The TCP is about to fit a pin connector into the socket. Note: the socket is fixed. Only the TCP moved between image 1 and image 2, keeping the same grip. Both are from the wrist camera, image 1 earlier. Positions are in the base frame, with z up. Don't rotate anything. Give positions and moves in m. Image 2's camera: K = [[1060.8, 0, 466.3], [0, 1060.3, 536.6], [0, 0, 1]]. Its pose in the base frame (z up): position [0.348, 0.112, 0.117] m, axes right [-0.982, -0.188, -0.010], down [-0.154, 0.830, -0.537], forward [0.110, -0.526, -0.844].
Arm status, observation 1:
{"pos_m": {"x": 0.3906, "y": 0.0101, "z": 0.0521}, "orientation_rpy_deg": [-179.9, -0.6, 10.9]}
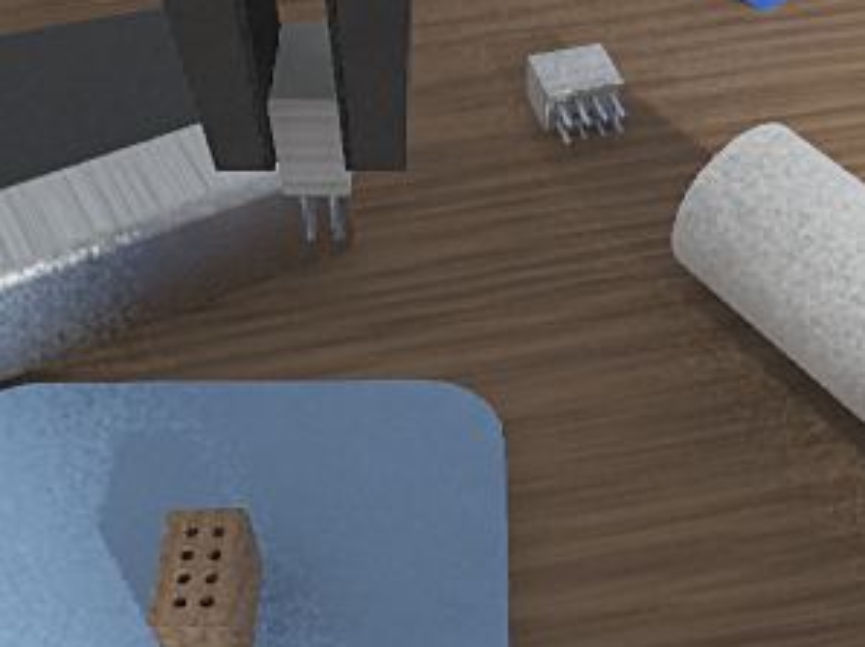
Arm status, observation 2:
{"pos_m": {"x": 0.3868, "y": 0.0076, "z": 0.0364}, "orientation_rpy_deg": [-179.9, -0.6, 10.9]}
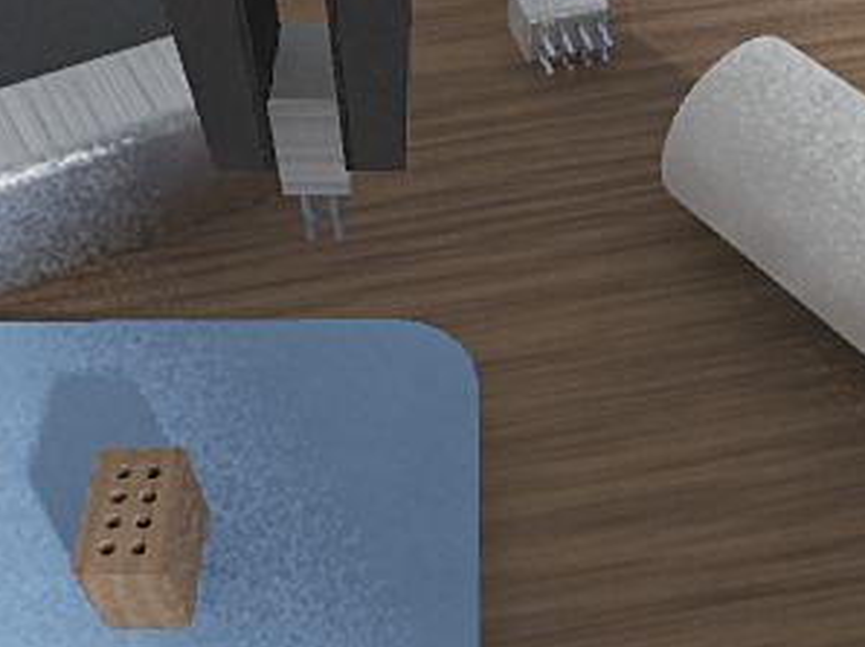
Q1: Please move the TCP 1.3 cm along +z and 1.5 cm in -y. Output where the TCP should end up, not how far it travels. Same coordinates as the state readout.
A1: {"x": 0.3868, "y": -0.0074, "z": 0.0494}
